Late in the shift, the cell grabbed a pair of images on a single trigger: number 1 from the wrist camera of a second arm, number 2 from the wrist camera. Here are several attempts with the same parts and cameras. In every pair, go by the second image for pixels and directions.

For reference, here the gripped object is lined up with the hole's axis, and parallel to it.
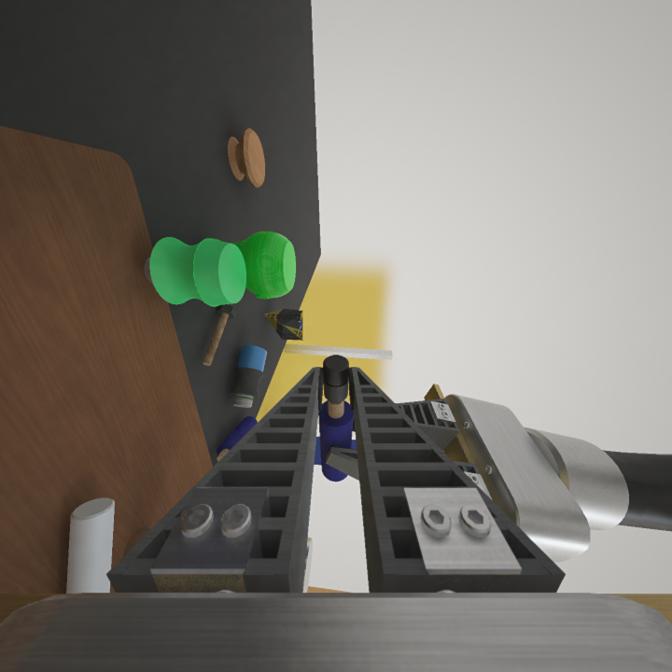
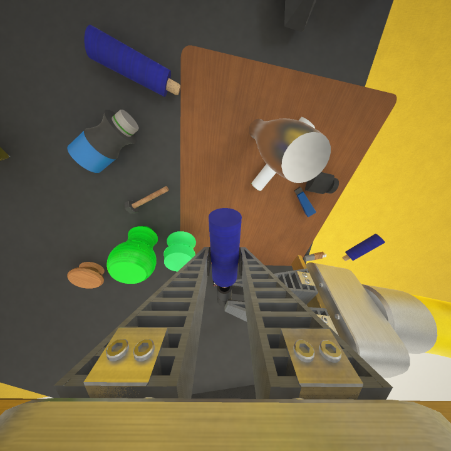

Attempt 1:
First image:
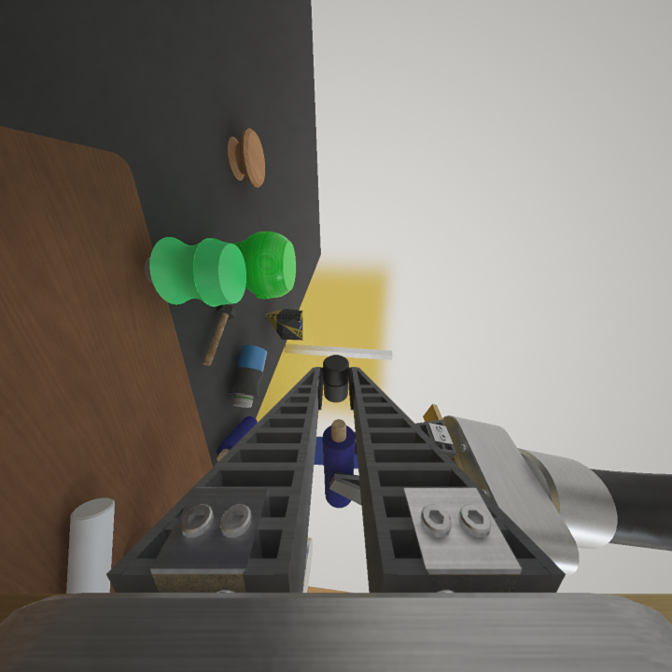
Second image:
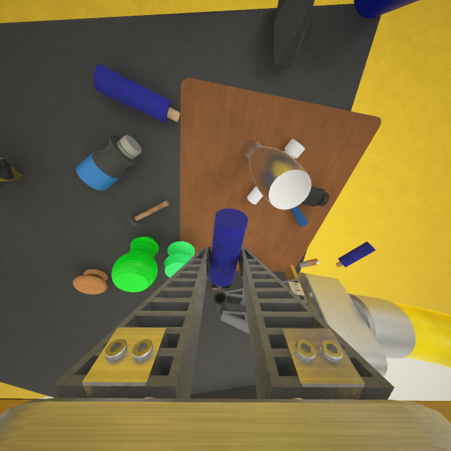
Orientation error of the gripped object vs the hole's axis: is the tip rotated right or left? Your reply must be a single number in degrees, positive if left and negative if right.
7
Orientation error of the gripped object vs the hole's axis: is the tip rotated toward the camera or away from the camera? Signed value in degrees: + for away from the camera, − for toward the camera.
1
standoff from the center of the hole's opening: 28.0 mm
